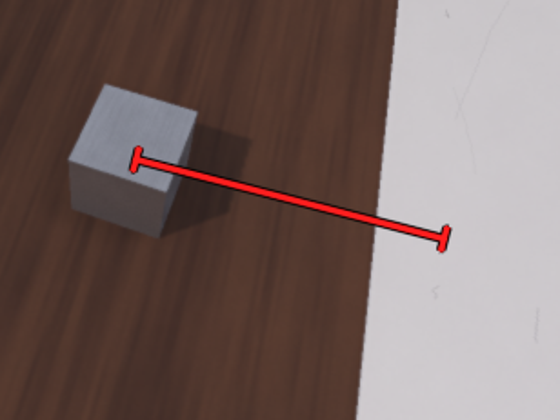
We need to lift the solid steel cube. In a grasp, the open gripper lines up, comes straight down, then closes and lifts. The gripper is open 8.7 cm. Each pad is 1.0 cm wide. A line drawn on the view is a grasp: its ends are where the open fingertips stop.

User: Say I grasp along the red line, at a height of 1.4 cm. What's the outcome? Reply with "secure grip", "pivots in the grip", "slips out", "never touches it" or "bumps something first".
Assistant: bumps something first
